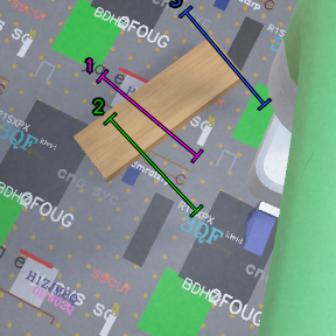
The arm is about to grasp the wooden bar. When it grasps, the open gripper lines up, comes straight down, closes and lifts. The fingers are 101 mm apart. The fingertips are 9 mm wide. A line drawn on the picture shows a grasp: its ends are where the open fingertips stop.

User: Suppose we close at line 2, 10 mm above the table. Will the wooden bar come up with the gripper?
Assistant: No
